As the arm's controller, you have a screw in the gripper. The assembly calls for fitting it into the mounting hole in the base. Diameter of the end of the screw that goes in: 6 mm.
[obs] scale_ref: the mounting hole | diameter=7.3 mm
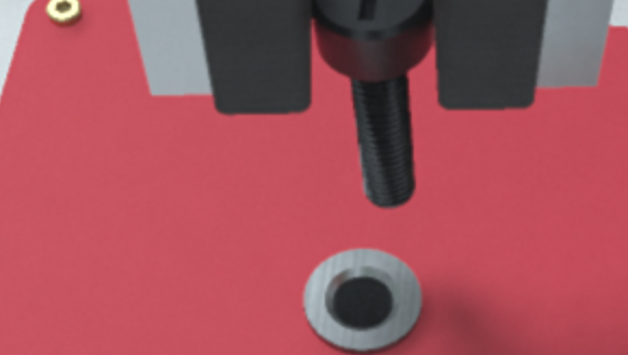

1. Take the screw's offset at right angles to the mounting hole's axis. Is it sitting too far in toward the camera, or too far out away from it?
Too far out away from it
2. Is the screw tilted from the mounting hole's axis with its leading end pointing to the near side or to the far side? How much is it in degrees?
0°
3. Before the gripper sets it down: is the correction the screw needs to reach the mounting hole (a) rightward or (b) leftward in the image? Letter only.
b
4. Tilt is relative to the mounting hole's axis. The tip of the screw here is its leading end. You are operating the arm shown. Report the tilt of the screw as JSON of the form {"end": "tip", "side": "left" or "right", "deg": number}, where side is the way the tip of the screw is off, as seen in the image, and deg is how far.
{"end": "tip", "side": "right", "deg": 3}
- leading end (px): (389, 188)
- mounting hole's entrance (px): (362, 298)
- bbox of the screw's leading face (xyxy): [364, 168, 415, 209]
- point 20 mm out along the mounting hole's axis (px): (358, 193)
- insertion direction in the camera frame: [0.01, 0.41, 0.91]
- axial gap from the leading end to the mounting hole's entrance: 10.3 mm
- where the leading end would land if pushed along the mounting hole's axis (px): (390, 242)
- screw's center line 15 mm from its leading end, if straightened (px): (389, 97)
